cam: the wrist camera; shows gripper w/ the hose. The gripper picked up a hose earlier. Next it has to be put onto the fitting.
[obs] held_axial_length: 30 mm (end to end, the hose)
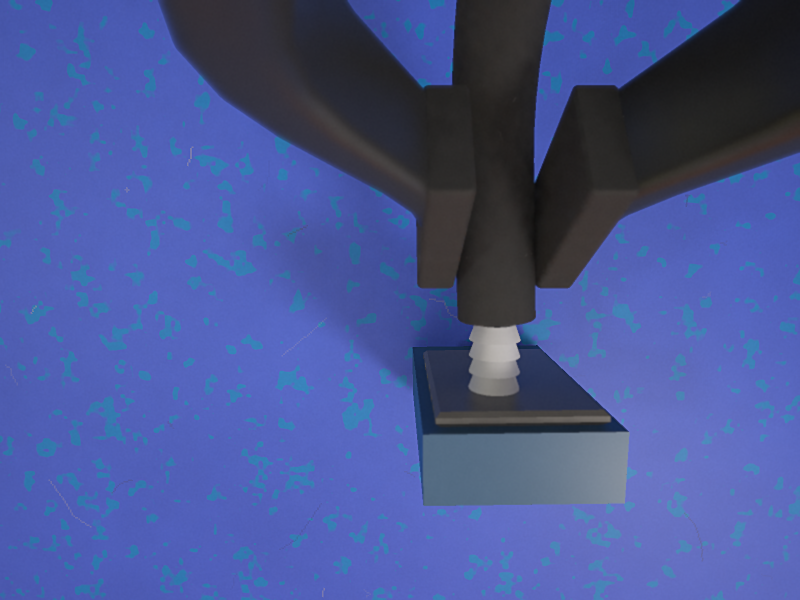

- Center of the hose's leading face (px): (496, 318)
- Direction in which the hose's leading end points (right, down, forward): [0.06, 0.98, 0.17]
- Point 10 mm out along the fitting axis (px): (495, 273)
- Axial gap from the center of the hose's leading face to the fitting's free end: 1.4 mm
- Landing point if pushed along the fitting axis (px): (496, 325)
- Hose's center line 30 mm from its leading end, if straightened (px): (499, 160)
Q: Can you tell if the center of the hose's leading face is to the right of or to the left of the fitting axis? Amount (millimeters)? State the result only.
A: Right, 0.2 mm
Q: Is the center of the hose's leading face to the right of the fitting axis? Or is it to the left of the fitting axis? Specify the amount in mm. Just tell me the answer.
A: Right, 0.2 mm
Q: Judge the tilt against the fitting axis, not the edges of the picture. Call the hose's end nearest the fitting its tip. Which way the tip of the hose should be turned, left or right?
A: It should be turned to the left.
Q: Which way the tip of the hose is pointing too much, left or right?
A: It points too much to the right.
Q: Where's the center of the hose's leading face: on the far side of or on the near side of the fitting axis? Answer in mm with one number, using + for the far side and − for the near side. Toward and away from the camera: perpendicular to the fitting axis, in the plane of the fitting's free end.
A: -1.9
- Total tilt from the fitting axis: 2.4°
